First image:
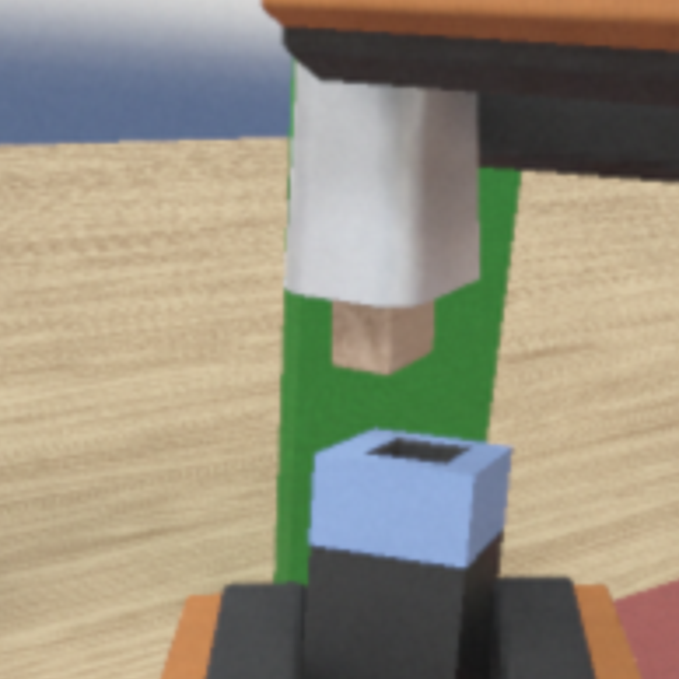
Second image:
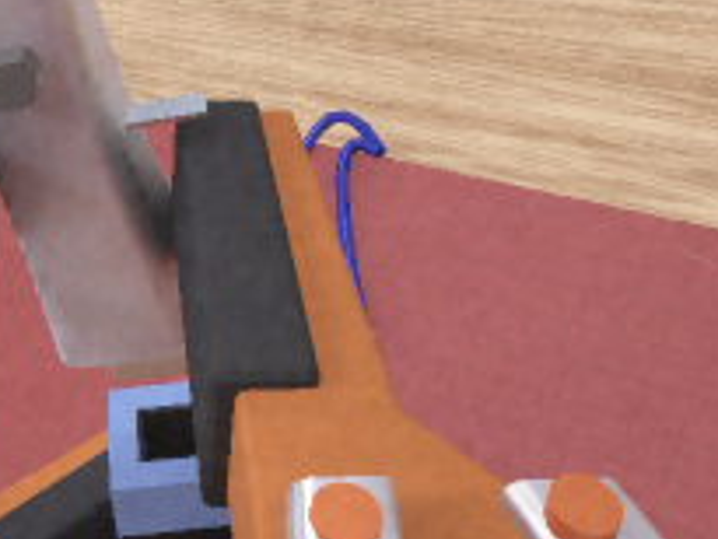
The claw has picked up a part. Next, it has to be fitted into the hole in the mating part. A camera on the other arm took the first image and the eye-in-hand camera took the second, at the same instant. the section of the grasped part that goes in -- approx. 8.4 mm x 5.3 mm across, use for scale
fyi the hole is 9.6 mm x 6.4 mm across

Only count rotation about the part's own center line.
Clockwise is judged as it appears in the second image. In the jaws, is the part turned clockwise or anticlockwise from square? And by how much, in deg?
10 deg clockwise
